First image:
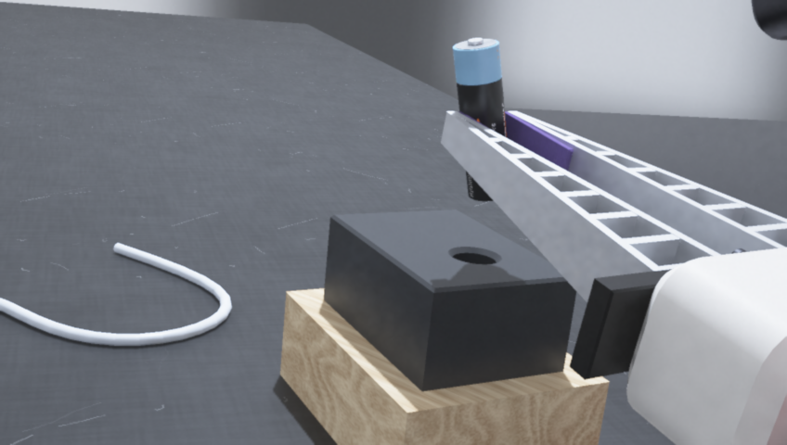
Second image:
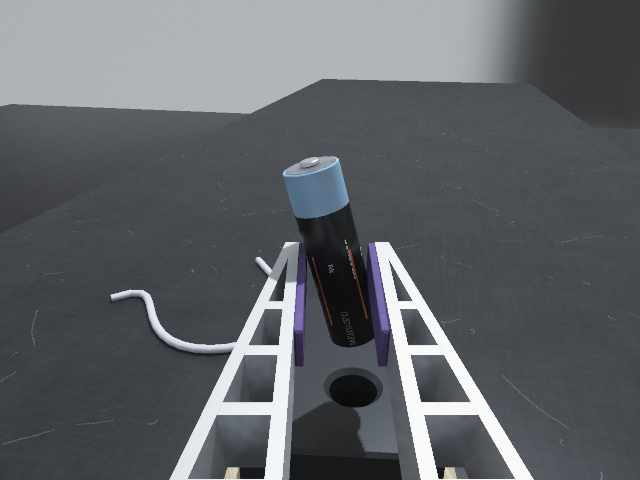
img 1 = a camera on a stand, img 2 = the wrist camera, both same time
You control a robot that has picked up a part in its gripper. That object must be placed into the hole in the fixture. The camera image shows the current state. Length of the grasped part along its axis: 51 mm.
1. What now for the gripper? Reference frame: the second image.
Tilt the part's top 14° right, pivoting on its tip. Shift the part 4 mm farther from the camera. Then slide it straight in.
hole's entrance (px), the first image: (474, 255)
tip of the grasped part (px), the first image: (489, 193)
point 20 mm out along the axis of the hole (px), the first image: (482, 198)
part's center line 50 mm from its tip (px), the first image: (475, 43)
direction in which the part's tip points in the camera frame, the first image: [0.13, 0.92, 0.38]
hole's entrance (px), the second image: (353, 386)
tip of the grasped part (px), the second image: (355, 332)
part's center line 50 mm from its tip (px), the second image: (310, 165)
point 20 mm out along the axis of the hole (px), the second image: (355, 332)
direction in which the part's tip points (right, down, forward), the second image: [0.25, 0.89, 0.38]
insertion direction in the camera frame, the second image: [0.00, 0.91, 0.41]
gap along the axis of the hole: 23 mm
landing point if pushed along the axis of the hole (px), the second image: (353, 395)
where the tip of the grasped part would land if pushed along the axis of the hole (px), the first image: (481, 259)
